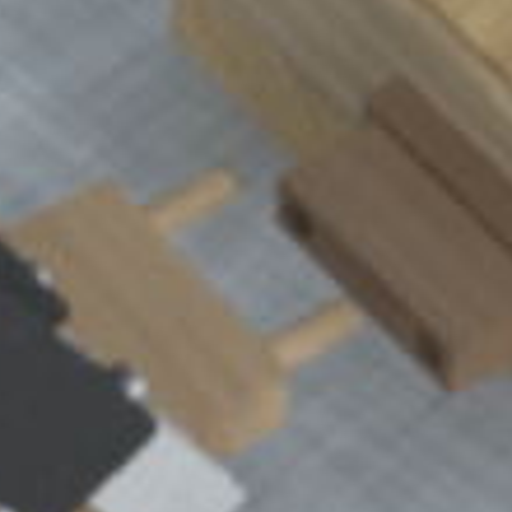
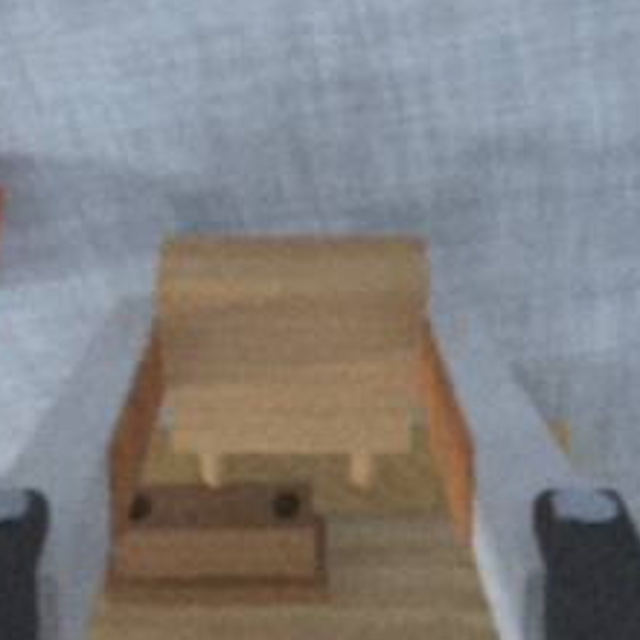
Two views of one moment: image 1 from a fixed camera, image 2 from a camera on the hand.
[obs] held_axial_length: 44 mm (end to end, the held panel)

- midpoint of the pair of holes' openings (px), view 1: (363, 285)
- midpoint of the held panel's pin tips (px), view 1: (289, 246)
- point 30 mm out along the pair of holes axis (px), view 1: (123, 421)
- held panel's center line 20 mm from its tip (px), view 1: (130, 334)
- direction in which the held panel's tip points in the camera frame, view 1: [0.81, -0.45, 0.37]
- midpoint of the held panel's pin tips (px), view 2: (290, 476)
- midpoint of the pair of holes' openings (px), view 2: (211, 506)
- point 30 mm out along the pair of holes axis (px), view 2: (193, 374)
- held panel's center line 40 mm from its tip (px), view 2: (290, 282)
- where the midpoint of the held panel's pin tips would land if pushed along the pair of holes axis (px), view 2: (290, 477)
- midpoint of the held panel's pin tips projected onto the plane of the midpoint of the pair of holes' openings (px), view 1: (293, 244)
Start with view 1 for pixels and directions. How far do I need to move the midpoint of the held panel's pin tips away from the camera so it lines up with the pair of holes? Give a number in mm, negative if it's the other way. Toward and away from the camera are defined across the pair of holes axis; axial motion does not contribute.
-9.6
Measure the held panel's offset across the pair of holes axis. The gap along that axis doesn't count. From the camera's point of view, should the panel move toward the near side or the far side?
Toward the near side.
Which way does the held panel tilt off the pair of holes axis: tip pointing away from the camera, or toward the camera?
toward
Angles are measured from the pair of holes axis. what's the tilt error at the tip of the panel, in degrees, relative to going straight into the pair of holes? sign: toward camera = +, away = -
+2°
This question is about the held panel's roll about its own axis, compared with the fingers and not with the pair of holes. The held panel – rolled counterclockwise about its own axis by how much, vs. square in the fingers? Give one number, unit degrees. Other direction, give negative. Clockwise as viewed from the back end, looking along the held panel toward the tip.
0
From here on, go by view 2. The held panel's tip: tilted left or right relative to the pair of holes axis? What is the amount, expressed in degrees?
left, 2°
